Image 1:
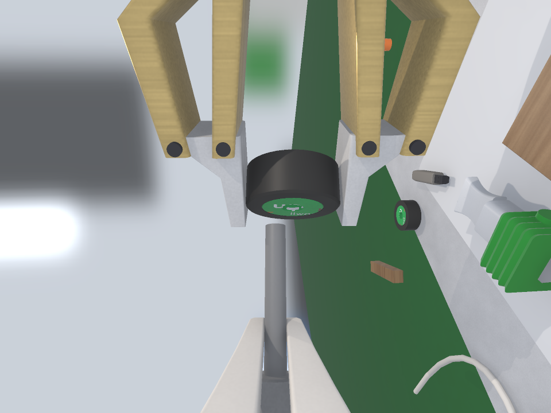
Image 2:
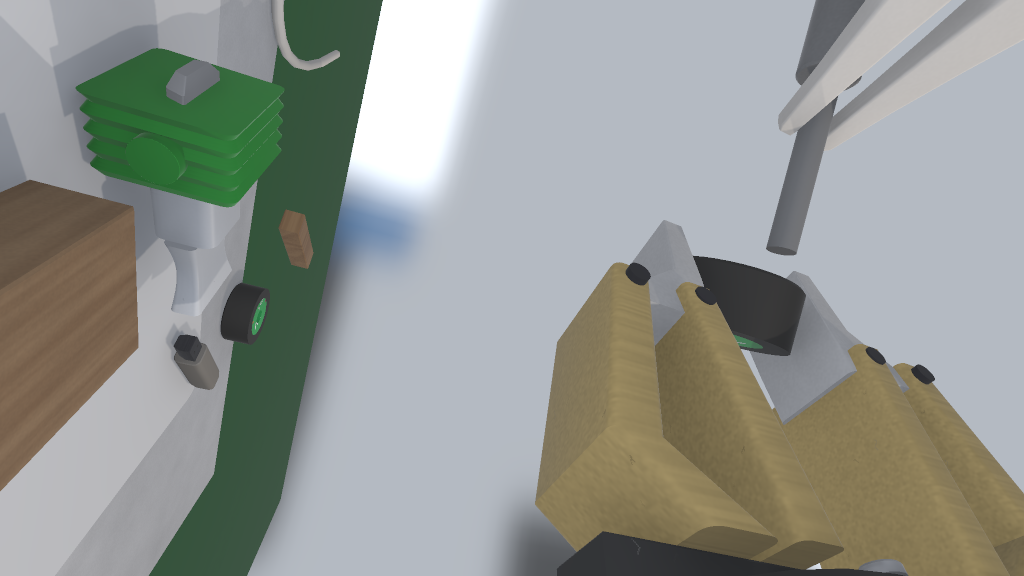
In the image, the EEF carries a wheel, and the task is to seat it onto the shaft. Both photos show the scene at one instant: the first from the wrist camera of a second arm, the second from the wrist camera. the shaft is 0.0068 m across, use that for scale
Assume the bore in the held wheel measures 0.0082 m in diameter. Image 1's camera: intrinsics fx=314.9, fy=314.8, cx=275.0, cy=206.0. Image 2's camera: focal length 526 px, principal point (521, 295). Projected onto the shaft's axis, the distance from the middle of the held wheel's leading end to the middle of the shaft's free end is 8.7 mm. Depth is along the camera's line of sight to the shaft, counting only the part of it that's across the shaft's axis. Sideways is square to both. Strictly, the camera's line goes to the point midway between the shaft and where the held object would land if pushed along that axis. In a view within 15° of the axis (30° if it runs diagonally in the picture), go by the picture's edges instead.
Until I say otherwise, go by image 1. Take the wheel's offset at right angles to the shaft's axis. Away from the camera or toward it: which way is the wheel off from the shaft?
away
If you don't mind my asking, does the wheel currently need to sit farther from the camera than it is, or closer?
closer
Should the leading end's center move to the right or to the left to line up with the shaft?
Left
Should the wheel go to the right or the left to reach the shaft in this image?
The left
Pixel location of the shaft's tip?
(275, 225)
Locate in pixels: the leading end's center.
(292, 207)
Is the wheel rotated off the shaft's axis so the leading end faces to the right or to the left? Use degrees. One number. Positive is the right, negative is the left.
-1
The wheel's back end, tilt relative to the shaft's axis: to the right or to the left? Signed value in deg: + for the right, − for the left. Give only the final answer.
1
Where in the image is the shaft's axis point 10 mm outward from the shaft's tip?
(275, 197)
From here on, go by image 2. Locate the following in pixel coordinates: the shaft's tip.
(781, 251)
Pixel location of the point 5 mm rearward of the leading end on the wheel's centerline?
(724, 296)
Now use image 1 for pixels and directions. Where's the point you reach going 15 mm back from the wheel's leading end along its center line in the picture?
(292, 170)
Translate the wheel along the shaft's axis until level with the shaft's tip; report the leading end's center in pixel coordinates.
(292, 230)
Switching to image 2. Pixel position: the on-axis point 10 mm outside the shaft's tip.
(770, 290)
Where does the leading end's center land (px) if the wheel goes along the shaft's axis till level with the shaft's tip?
(739, 245)
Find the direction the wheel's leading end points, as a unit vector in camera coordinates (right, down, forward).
[0.30, -0.95, 0.08]
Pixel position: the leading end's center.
(730, 277)
